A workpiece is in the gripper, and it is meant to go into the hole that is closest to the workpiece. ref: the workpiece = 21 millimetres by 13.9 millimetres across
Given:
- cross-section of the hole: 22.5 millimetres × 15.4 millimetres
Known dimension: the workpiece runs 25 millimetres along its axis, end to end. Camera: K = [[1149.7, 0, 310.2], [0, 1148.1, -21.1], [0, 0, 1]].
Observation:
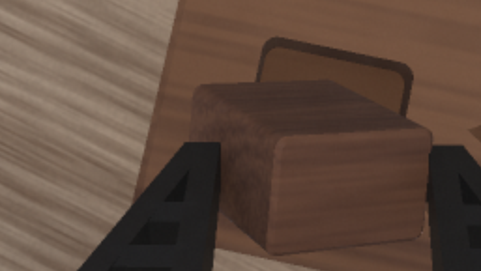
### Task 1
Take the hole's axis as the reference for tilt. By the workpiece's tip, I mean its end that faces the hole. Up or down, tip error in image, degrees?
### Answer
Up 18°

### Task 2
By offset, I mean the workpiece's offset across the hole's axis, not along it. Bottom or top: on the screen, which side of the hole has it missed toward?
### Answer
bottom

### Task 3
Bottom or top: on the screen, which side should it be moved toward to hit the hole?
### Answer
top

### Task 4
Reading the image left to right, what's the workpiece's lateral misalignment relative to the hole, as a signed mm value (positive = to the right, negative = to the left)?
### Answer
-9.5 mm

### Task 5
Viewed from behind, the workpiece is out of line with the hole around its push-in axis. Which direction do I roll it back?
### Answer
Clockwise

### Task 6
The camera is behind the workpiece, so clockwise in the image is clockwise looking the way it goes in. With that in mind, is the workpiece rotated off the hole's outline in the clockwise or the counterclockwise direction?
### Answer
It's rotated off in the counterclockwise direction.

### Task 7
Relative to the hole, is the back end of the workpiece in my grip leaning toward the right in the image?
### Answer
Yes

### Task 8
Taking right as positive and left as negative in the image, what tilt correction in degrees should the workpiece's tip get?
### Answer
28°
